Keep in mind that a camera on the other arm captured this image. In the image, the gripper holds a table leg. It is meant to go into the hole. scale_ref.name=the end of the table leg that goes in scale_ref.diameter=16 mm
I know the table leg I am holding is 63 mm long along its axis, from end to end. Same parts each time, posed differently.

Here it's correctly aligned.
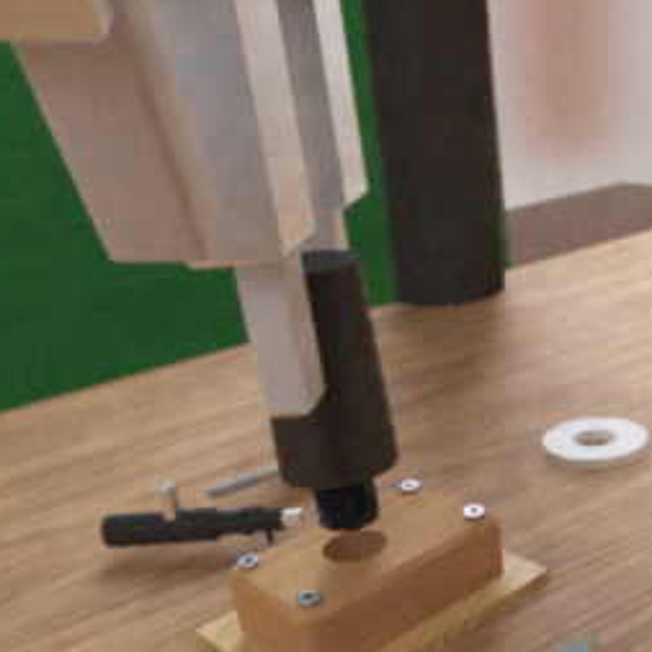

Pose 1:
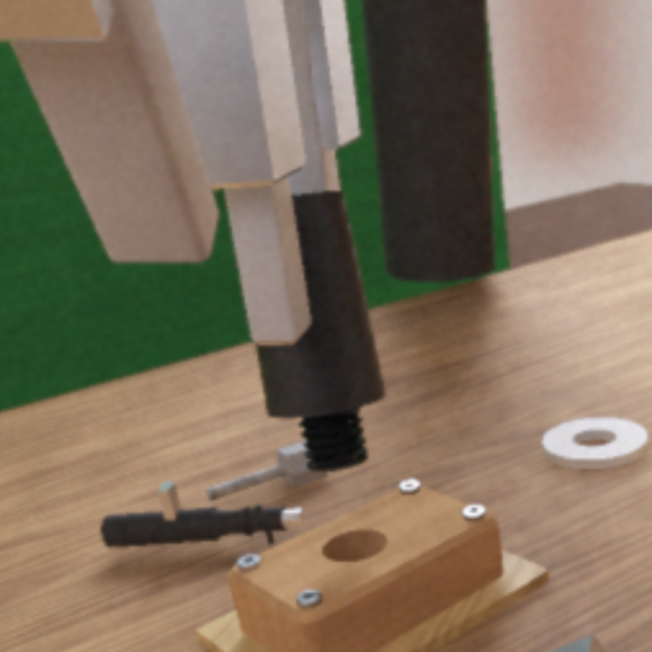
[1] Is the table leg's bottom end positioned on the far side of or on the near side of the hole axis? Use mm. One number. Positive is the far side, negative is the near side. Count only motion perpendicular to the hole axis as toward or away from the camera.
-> +6.2

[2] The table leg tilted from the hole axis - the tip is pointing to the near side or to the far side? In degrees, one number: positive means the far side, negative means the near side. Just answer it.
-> -10

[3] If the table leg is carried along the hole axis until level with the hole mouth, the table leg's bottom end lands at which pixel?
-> (351, 534)

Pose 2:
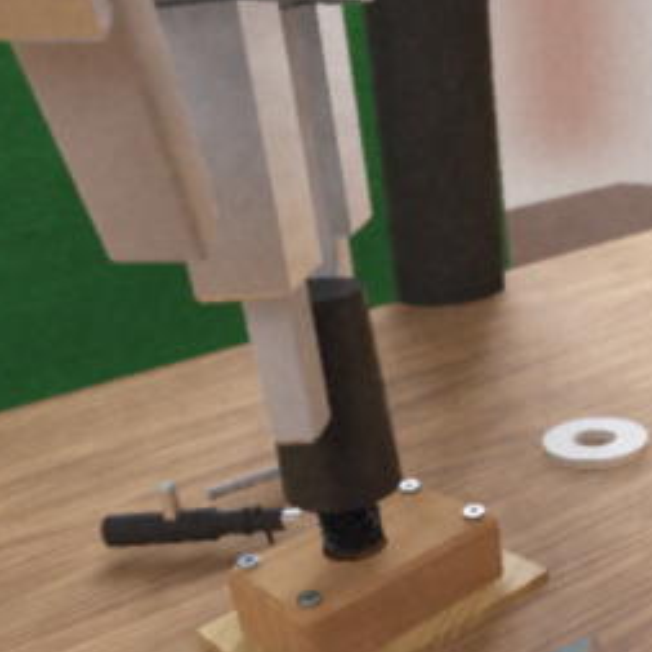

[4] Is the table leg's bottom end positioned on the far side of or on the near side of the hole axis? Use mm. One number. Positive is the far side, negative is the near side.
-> -0.1

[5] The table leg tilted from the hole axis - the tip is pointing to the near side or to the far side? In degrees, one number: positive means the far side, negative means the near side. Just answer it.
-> 0

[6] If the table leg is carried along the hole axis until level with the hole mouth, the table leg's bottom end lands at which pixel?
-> (354, 545)

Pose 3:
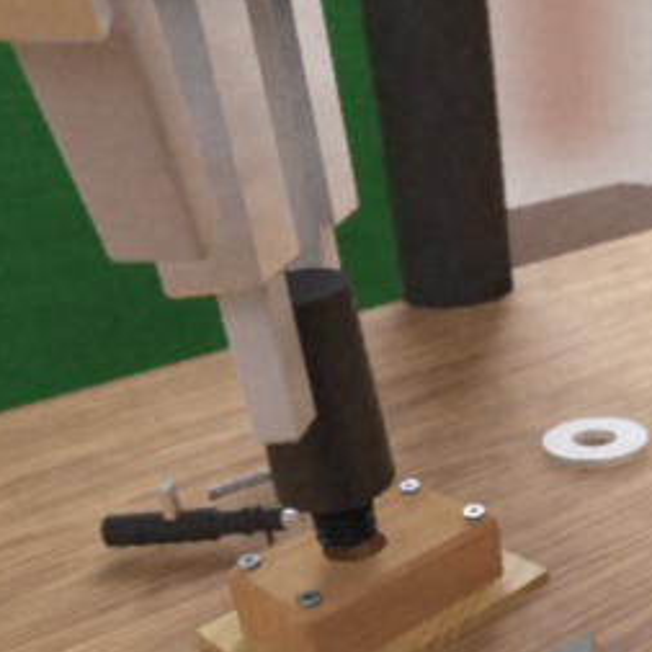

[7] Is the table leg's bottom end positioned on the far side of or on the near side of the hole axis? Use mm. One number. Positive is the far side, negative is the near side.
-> -2.1

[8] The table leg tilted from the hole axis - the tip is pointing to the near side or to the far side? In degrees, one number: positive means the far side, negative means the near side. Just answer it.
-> +5

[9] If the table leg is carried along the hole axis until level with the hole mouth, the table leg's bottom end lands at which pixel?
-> (350, 550)

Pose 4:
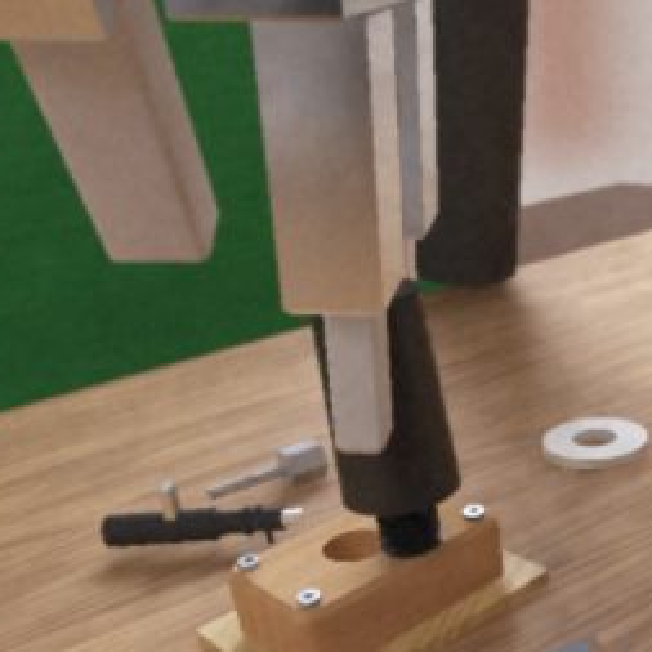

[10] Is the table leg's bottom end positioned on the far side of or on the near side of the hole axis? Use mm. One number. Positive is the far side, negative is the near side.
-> -5.4

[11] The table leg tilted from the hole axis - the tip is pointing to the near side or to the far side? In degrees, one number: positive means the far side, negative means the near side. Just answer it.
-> -1

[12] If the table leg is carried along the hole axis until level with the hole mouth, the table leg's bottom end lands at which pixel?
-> (412, 545)

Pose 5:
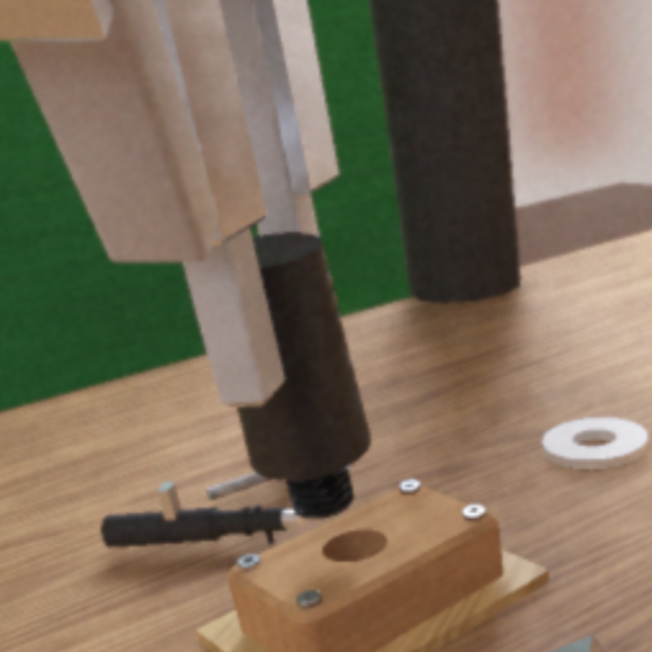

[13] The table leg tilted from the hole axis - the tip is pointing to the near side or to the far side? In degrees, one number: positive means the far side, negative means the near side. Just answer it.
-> +5

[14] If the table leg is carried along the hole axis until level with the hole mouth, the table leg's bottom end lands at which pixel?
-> (332, 547)
